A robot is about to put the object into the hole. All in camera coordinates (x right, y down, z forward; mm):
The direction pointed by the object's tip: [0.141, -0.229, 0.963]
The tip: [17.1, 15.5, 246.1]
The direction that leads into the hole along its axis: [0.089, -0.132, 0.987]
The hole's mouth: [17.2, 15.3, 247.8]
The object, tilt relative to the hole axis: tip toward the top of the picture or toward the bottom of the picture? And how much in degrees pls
6° up
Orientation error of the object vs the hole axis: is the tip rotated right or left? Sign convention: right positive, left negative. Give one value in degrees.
3
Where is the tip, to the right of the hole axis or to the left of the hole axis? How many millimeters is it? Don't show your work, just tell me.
0.1 mm right
